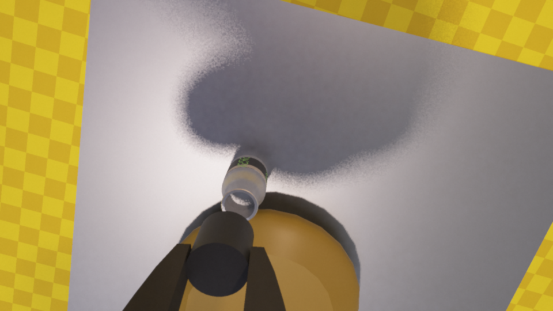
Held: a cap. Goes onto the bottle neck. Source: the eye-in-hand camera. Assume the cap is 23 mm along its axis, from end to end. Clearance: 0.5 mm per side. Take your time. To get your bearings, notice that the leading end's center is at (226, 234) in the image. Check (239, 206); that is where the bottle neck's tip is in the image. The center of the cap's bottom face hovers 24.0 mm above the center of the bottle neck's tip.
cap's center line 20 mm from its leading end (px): (219, 264)
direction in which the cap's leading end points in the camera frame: [0.01, -0.32, 0.95]
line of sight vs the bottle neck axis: 27°
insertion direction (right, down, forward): [0.01, -0.31, 0.95]
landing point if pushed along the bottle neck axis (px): (234, 208)

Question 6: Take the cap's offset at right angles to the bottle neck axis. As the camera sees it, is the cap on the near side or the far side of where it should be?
the far side

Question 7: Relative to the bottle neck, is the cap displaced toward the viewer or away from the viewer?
Away from the viewer

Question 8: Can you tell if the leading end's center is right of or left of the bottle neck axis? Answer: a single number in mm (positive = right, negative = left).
-2

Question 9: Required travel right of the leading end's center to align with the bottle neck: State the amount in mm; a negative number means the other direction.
2
